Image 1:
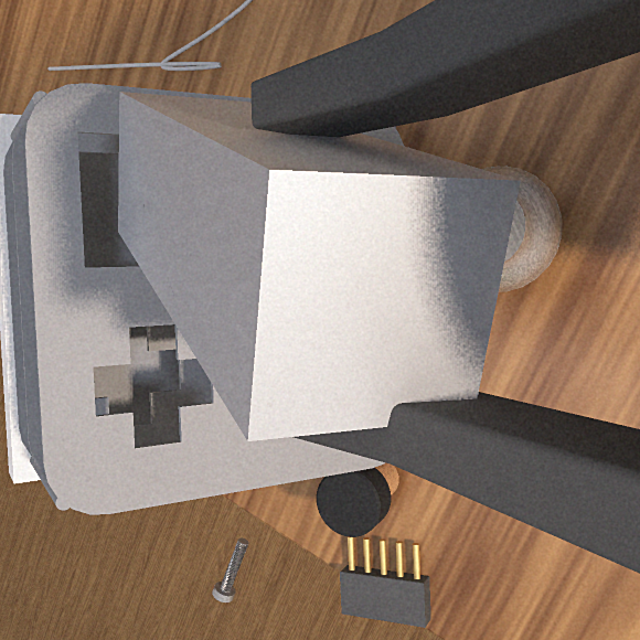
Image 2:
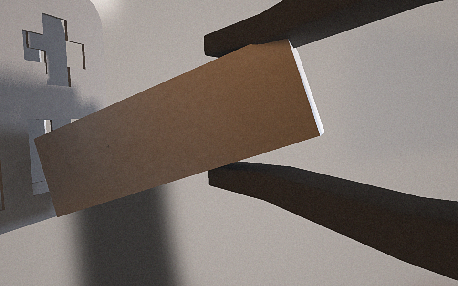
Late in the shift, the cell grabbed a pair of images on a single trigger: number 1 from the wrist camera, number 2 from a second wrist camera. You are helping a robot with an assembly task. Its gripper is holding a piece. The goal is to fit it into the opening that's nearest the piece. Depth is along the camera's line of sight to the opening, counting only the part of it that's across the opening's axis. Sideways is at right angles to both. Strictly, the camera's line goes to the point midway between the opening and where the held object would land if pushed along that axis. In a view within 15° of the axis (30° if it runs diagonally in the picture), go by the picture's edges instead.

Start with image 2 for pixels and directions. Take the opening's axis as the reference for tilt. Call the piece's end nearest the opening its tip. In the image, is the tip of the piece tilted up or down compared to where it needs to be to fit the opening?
down
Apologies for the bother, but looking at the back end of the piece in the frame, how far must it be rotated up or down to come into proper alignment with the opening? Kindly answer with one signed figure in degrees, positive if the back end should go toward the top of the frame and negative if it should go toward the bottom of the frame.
-18°
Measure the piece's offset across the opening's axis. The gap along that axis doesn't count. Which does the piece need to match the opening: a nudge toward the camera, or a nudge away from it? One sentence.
It needs a nudge away from the camera.
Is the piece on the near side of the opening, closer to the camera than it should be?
Yes
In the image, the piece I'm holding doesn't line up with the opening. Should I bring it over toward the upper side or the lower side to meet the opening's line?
upper
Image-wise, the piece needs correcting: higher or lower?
Higher
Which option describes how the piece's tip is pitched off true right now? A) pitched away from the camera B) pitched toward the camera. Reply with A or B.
B
